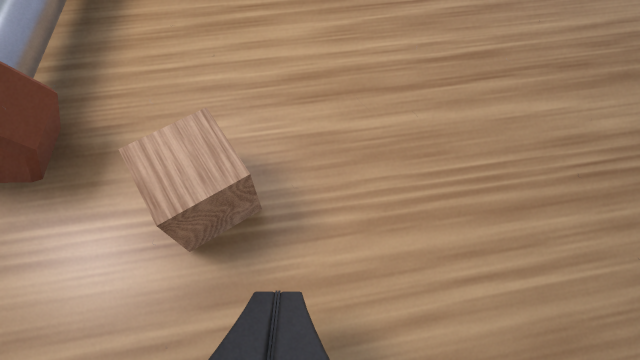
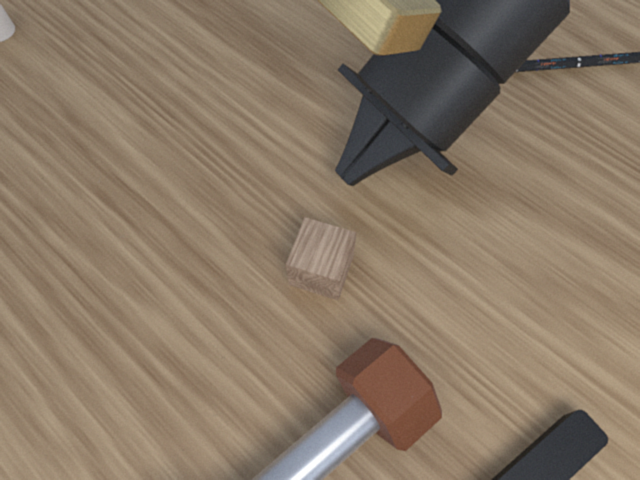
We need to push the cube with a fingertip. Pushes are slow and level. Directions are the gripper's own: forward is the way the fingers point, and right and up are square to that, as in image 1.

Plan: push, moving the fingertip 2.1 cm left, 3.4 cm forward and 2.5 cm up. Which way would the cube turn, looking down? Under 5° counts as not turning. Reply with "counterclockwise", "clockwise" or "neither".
counterclockwise
